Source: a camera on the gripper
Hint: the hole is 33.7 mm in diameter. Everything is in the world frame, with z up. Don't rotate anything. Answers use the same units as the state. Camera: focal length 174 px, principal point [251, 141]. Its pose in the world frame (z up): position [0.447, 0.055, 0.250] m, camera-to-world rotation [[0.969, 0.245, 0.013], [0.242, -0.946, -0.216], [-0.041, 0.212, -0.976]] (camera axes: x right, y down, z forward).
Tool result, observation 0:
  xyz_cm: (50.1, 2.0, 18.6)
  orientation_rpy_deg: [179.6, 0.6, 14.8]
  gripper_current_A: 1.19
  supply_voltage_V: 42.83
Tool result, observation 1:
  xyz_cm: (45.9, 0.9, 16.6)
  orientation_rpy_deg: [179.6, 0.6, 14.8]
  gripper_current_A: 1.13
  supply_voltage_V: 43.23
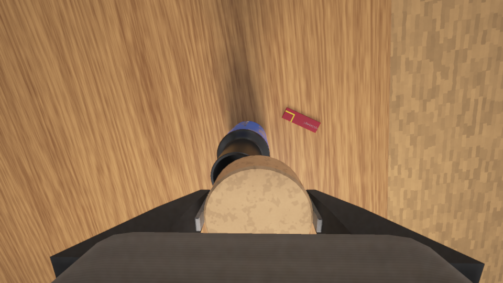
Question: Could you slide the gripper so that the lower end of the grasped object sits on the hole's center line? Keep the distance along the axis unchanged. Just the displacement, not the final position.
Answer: (-1.4, -0.6, 0.0)
